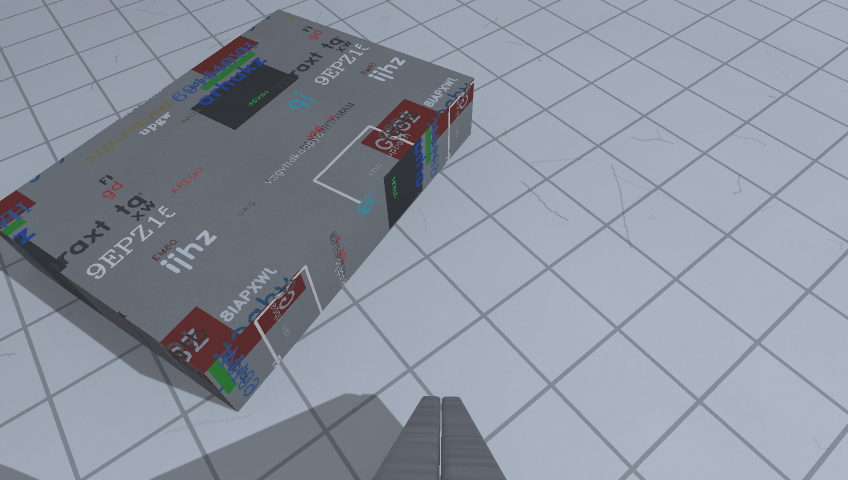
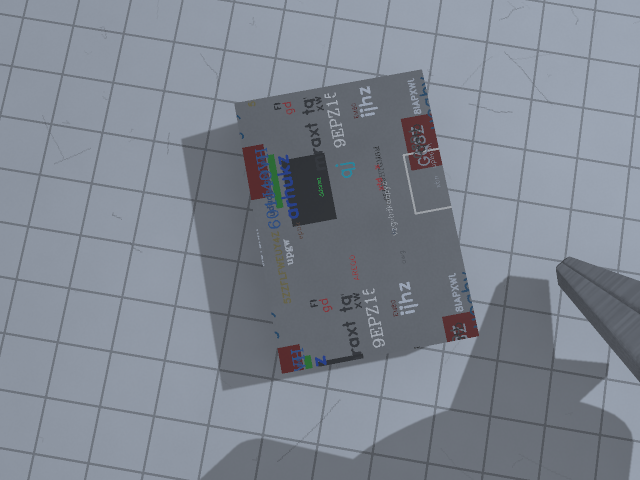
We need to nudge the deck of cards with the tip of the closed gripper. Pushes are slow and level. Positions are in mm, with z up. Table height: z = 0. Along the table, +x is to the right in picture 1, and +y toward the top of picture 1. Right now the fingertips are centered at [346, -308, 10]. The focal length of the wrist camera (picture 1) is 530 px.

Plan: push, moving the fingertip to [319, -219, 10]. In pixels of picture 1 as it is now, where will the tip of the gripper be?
[339, 111]

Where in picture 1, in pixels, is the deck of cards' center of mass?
[262, 168]

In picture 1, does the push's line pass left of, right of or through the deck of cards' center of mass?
Right of it

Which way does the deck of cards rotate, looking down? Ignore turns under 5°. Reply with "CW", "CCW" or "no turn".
CCW
